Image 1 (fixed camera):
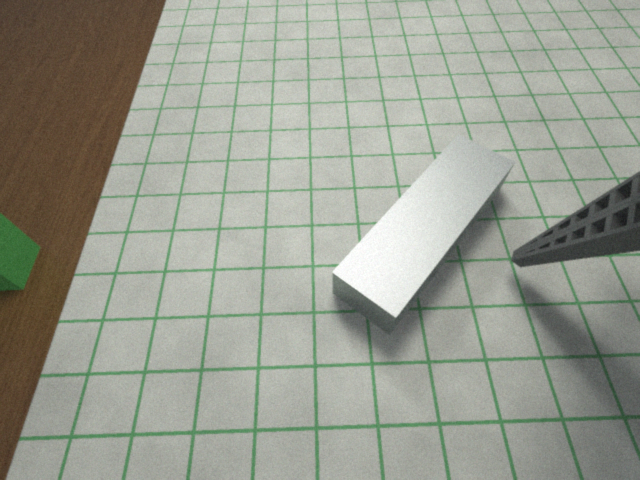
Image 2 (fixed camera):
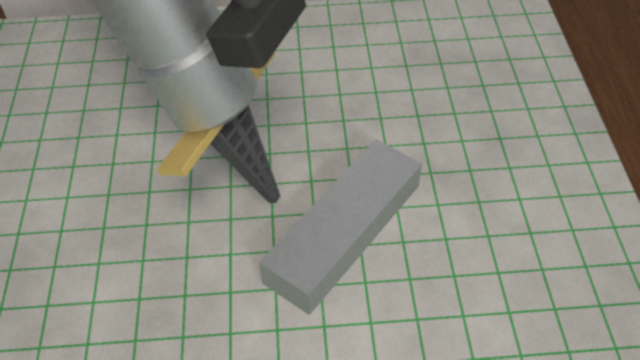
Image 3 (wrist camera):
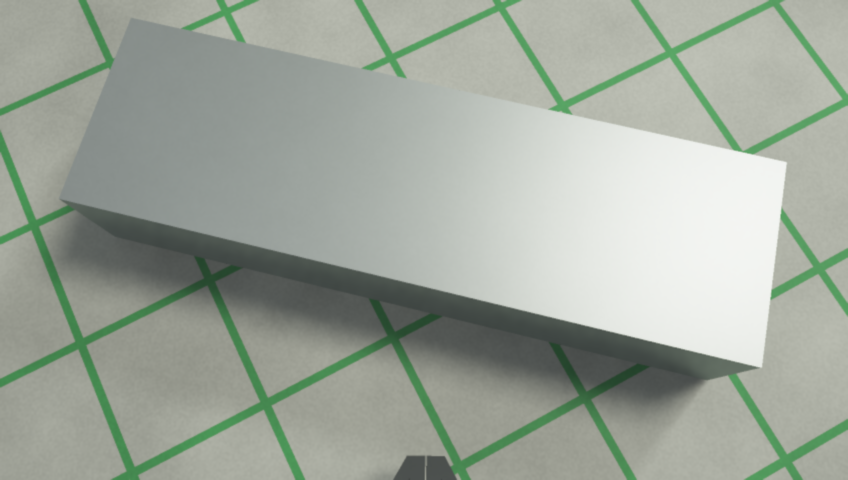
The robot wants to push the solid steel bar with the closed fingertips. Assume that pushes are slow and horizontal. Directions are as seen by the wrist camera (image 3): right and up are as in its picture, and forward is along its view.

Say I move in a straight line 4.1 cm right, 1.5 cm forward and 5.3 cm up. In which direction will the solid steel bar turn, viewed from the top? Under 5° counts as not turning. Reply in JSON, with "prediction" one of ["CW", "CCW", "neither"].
{"prediction": "CCW"}

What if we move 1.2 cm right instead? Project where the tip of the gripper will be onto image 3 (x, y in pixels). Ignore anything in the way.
(482, 473)

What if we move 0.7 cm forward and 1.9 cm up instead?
(425, 371)

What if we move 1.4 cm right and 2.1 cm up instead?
(493, 367)
